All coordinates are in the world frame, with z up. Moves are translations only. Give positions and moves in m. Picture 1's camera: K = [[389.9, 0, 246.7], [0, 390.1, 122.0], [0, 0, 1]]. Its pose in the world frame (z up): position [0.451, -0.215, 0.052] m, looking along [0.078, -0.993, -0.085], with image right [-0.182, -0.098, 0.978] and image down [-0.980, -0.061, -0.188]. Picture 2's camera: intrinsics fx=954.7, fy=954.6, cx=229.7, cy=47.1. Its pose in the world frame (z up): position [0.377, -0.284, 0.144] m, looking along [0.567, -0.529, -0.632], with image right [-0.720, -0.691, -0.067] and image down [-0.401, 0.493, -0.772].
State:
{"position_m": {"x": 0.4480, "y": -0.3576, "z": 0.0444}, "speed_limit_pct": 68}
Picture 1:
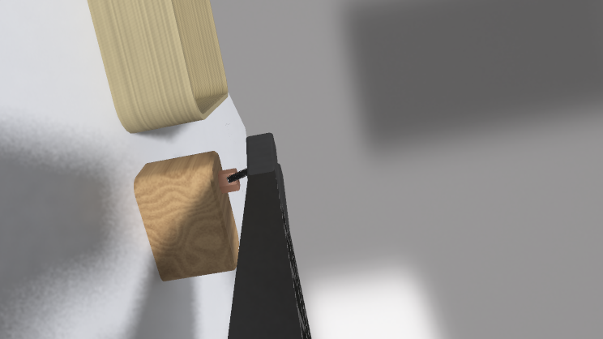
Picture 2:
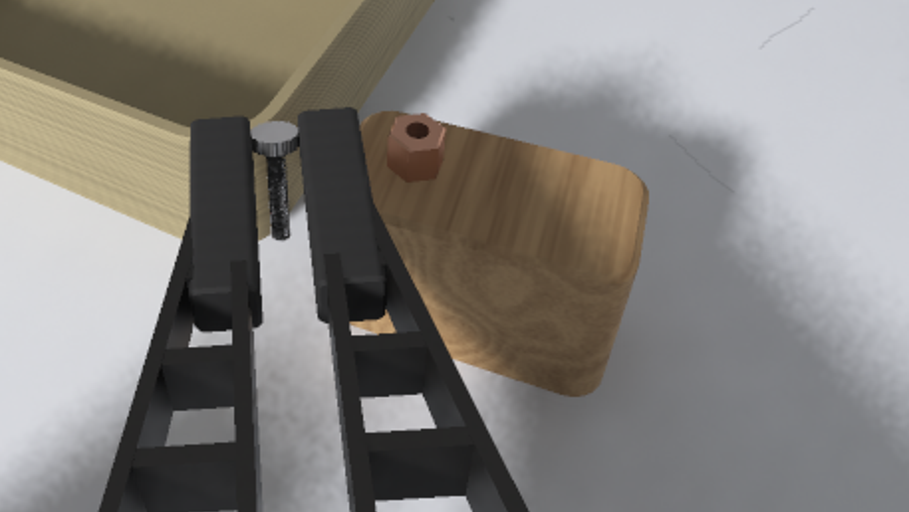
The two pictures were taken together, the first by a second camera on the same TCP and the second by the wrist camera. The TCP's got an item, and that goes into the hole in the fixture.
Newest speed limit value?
68%
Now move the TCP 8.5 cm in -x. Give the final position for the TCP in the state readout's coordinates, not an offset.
{"x": 0.3630, "y": -0.3576, "z": 0.0444}
